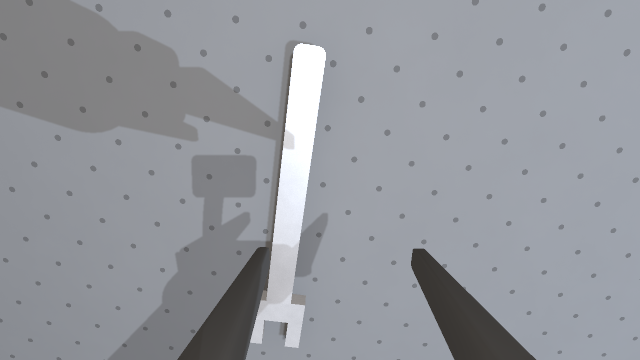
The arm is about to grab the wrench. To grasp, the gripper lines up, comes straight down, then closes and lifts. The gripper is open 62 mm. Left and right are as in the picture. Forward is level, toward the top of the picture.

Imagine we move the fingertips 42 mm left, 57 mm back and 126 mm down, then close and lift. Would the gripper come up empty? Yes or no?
No

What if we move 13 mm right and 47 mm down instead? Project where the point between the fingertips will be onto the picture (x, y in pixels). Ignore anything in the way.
[357, 211]

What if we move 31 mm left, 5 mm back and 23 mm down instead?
[276, 238]

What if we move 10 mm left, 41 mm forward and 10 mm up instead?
[316, 174]
